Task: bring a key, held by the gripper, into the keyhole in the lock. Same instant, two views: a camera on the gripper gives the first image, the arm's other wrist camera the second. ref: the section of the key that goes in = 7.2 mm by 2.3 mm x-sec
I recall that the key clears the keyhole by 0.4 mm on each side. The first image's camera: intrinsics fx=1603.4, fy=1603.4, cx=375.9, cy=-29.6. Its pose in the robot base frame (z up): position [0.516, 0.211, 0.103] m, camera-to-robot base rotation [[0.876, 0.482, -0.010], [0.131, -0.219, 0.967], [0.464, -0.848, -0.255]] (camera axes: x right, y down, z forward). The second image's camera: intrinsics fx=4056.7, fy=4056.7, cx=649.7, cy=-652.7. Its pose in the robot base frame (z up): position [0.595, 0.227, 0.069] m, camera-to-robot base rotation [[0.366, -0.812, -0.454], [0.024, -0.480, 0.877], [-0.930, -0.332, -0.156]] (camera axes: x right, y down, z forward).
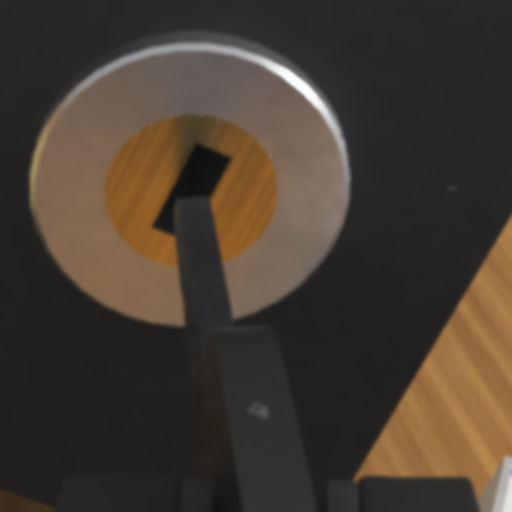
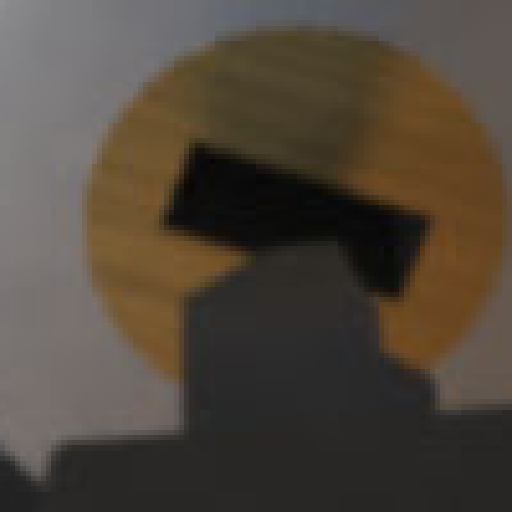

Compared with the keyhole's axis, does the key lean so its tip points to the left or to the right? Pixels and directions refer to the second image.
Left

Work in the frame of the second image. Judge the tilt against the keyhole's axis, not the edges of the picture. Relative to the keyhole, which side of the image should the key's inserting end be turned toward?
Right

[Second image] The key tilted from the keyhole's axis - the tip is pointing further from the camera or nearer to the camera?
Further

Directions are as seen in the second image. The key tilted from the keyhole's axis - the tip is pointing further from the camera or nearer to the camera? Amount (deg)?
5° further

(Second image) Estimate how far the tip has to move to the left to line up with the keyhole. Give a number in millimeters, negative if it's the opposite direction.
+0.3

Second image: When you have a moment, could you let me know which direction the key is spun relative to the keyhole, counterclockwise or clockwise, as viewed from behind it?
Counterclockwise

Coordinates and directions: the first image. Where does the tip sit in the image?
(189, 219)

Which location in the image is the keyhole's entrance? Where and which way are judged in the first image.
(191, 192)

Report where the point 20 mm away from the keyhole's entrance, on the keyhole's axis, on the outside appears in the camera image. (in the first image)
(193, 337)

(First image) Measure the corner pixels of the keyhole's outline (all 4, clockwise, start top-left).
(195, 141), (233, 157), (187, 241), (150, 227)

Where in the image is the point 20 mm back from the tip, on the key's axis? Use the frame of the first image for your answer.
(217, 383)

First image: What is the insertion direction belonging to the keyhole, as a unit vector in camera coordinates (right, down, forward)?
[-0.11, -0.34, 0.93]

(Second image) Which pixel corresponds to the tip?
(305, 281)

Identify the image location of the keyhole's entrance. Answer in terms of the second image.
(297, 222)

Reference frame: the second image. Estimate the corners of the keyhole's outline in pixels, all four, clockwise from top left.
(192, 139), (435, 217), (400, 303), (158, 227)

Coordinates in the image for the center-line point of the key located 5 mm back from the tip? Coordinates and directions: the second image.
(310, 346)

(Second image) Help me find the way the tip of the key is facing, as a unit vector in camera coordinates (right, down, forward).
[-0.11, -0.16, 0.98]

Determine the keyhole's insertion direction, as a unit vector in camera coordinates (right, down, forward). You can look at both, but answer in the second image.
[-0.08, -0.24, 0.97]

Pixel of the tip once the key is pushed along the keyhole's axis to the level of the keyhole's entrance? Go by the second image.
(306, 225)

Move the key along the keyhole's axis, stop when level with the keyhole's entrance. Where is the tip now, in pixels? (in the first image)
(189, 195)

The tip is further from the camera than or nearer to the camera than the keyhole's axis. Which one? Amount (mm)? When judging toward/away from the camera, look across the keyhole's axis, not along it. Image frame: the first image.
0.3 mm further

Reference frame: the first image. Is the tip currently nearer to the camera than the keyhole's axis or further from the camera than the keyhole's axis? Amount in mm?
0.3 mm further

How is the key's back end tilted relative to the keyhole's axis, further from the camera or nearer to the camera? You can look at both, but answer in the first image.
Further
